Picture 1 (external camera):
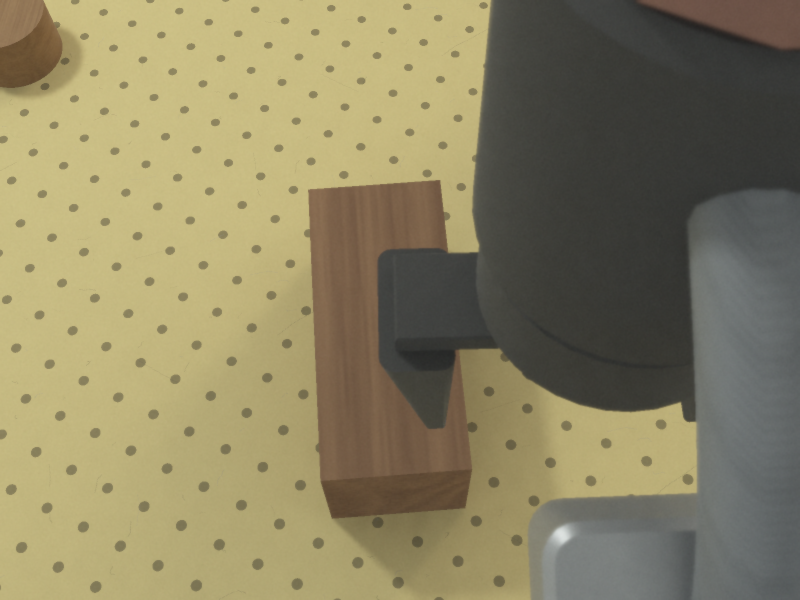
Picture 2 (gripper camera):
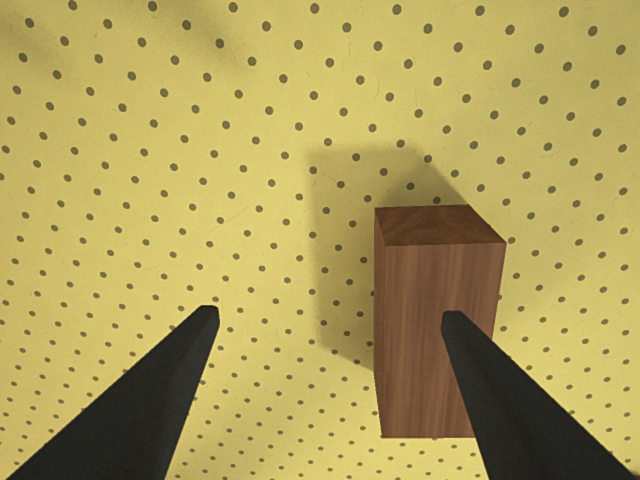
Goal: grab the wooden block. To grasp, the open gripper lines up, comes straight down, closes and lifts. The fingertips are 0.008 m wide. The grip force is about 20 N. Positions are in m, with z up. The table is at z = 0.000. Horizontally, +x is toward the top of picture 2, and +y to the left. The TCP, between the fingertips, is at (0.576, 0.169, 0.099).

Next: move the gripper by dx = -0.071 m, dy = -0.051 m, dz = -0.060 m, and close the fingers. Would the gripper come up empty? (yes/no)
no

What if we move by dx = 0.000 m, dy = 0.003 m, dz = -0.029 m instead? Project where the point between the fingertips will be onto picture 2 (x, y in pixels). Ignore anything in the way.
(322, 271)

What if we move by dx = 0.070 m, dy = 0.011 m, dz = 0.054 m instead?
(215, 22)

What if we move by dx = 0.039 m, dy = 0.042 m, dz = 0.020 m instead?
(127, 211)

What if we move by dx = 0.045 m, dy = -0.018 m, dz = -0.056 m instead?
(380, 129)

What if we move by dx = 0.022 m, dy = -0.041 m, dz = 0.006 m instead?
(492, 259)

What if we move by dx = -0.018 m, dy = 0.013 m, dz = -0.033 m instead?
(296, 307)

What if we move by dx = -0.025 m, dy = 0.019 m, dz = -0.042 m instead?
(284, 309)
